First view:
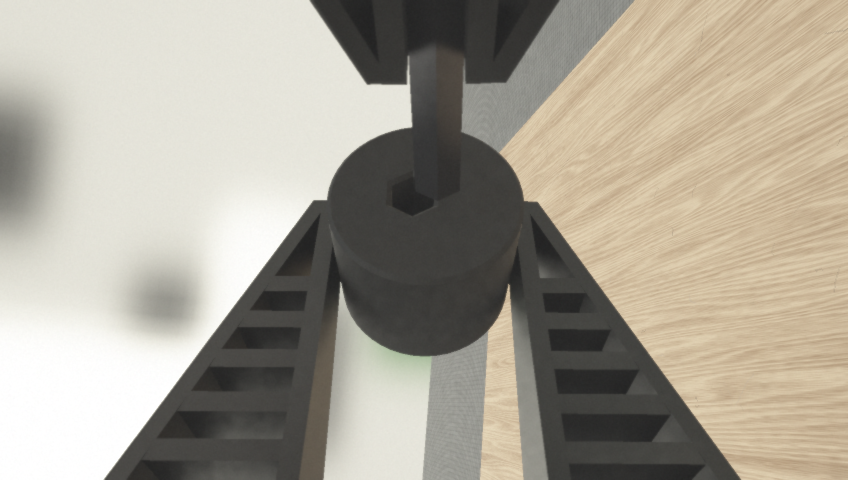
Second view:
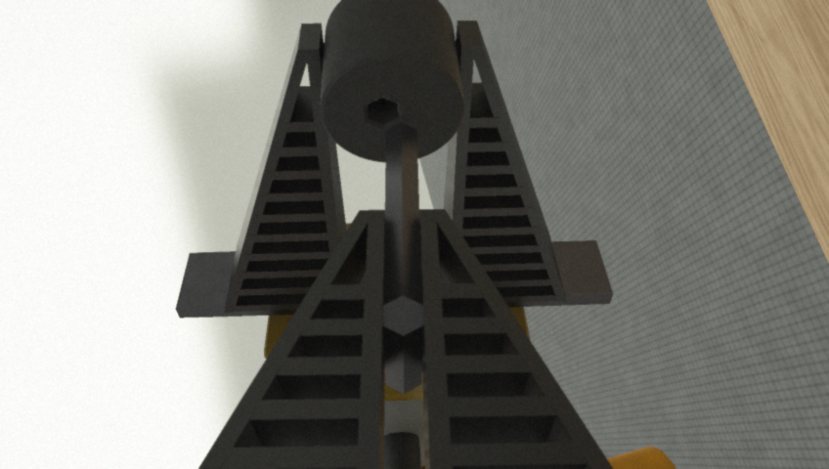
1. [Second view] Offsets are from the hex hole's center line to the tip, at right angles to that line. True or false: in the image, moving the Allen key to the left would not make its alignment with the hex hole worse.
True
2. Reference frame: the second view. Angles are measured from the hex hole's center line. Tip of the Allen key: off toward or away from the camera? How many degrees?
Away, 3°
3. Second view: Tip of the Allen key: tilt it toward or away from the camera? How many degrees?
Toward, 3°
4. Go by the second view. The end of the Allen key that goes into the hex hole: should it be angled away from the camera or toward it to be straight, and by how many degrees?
Toward the camera, 3°
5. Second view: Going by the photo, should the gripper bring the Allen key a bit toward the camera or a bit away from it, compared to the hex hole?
A bit toward the camera, 2 mm.
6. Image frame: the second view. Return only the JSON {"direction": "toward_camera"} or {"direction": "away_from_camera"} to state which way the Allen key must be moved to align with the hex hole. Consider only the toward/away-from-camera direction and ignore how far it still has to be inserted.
{"direction": "toward_camera"}
